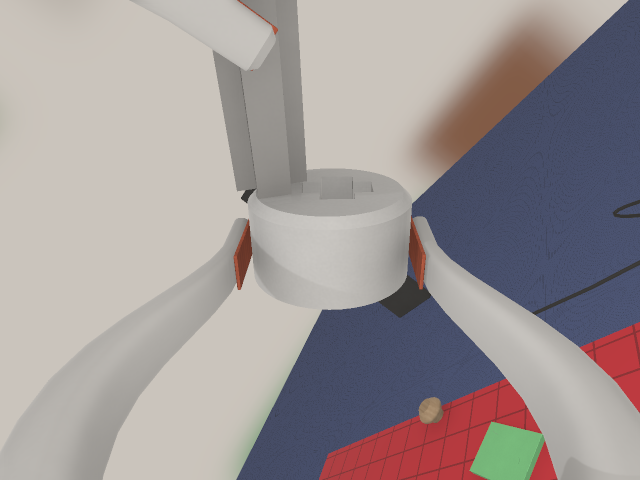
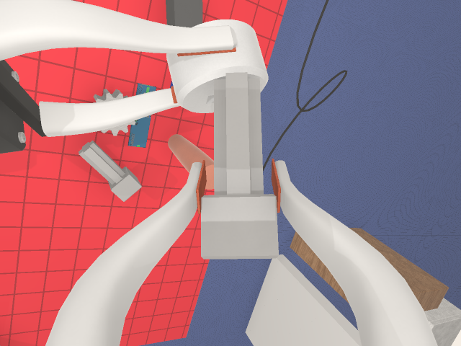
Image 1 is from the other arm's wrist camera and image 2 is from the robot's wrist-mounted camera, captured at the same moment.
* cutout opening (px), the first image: (336, 187)
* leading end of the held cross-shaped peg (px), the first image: (270, 178)
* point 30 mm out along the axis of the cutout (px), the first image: (336, 71)
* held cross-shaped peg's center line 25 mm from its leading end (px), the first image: (259, 88)
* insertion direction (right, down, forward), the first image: [0.02, 0.91, 0.42]
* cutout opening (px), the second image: (226, 97)
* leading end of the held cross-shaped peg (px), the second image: (237, 84)
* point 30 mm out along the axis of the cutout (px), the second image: (242, 155)
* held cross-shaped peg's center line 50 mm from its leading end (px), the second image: (239, 199)
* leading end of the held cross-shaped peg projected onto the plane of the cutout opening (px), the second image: (235, 78)
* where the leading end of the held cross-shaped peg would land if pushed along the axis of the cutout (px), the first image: (270, 187)

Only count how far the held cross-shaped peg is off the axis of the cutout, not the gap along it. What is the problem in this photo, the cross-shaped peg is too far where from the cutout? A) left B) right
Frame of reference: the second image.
B

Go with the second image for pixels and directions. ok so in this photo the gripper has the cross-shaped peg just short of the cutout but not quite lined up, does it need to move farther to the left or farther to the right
farther to the left

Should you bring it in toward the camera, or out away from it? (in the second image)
Out away from it

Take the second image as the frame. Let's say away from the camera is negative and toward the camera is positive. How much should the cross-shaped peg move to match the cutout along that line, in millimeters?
-17.3 mm

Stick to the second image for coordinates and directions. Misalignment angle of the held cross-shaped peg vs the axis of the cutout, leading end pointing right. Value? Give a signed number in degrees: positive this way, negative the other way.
+13.2

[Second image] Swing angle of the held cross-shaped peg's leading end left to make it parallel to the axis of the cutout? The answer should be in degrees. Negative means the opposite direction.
+13.2

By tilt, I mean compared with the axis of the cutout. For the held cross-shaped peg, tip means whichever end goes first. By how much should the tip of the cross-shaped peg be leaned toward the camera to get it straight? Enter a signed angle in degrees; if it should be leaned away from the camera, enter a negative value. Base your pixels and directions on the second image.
4.8°

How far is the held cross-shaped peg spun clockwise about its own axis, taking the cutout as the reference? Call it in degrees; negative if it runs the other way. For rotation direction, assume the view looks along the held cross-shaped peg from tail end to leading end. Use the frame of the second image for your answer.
-13.8

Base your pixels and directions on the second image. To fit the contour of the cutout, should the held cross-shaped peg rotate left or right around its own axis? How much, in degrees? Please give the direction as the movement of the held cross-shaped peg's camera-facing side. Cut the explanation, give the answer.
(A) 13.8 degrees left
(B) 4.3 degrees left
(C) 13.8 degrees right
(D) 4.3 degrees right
C

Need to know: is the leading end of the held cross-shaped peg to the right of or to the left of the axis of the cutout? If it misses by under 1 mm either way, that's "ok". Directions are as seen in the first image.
left
